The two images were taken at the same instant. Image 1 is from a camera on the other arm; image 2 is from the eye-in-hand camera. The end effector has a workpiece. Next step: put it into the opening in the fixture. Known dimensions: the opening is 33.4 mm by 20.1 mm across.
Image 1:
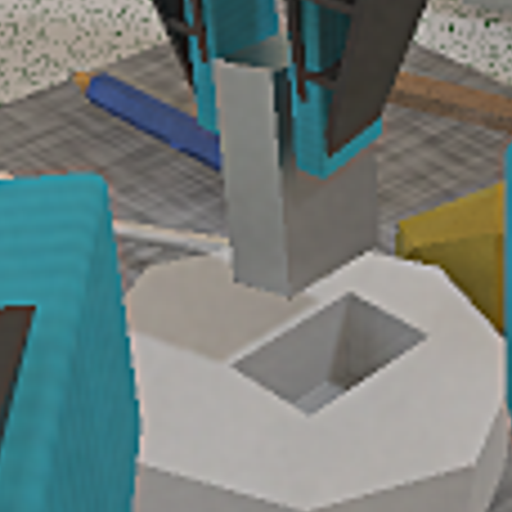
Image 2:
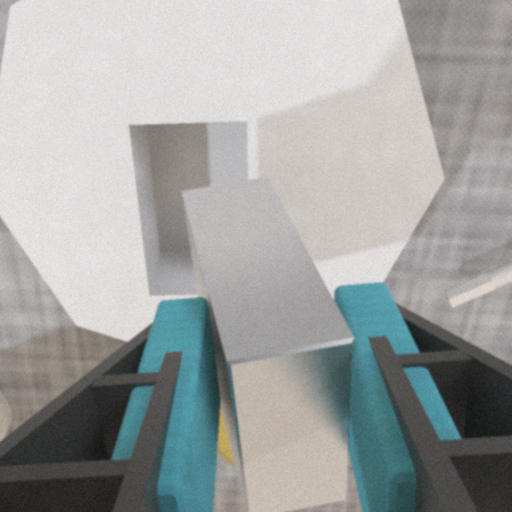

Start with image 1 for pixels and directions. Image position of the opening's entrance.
(330, 350)
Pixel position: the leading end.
(308, 264)
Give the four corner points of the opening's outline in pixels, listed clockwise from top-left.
(229, 365), (349, 291), (430, 336), (309, 416)
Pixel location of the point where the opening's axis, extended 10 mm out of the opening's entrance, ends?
(333, 307)
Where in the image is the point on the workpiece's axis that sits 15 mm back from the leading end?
(302, 188)
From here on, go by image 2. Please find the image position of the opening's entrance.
(193, 216)
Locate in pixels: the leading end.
(232, 258)
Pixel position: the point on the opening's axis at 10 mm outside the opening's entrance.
(189, 239)
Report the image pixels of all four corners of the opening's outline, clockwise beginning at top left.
(128, 124), (247, 120), (249, 294), (149, 295)
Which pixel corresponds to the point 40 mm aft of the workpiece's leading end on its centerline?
(291, 429)
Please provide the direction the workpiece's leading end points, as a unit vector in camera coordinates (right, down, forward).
[-0.15, -0.63, 0.76]
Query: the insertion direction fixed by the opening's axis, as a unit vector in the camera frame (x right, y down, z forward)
[0.04, -0.59, 0.81]
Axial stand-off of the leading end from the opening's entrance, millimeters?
15.5 mm
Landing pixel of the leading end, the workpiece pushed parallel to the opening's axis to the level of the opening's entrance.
(234, 220)
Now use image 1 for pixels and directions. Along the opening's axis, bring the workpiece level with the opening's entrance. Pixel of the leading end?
(305, 331)
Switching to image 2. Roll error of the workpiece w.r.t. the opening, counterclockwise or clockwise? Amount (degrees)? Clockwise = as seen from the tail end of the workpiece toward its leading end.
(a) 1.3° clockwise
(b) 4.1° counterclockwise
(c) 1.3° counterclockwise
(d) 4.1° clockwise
b
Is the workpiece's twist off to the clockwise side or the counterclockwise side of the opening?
counterclockwise
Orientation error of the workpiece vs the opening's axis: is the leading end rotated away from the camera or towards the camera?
Towards
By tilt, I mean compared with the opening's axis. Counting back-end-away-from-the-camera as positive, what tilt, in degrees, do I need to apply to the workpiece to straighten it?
-1.9 degrees
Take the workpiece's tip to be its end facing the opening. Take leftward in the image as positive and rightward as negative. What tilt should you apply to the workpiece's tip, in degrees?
-11.4°
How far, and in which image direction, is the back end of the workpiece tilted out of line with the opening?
11.4° to the right
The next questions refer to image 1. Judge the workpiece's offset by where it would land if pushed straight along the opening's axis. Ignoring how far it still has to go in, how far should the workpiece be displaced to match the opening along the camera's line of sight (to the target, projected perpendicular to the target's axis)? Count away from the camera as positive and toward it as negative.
-5.6 mm
